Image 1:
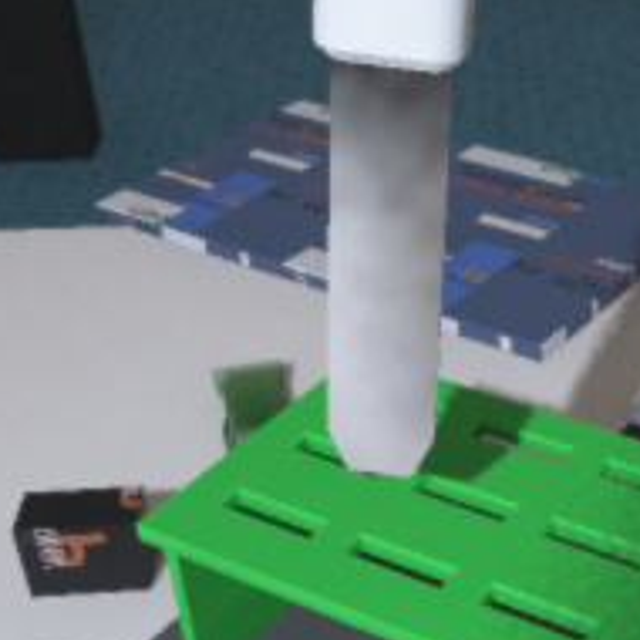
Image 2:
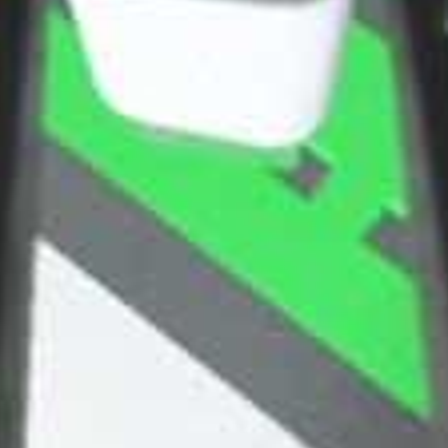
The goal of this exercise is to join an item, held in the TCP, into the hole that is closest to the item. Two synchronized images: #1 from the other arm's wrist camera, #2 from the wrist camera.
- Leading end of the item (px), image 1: [380, 472]
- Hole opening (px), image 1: [398, 559]
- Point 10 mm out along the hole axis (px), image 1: [394, 516]
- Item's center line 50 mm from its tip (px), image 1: [389, 194]
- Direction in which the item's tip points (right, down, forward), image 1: [-0.10, 0.83, 0.55]
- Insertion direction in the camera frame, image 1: [0.00, 0.80, 0.60]
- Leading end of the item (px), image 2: [221, 154]
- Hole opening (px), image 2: [255, 130]
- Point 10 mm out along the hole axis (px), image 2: [246, 123]
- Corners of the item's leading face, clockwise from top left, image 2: [178, 141], [266, 159], [264, 167], [176, 148]
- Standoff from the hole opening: 0.0233 m
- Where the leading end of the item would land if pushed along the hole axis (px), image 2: [242, 168]
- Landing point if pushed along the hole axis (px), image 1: [390, 576]
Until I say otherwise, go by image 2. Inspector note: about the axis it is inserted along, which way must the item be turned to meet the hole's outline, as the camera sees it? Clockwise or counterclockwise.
clockwise
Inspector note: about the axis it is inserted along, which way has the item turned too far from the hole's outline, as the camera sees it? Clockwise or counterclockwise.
counterclockwise
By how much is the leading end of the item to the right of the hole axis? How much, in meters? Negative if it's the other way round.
-0.0015
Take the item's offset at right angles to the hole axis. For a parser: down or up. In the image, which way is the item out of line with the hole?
down
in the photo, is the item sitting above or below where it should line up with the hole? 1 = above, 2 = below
2
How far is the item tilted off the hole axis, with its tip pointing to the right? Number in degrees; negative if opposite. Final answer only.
-6
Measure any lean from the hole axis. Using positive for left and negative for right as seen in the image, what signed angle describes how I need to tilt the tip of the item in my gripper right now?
-6°
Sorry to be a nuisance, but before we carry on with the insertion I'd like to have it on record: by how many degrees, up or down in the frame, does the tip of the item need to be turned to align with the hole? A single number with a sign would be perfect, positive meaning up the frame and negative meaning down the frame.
+3°
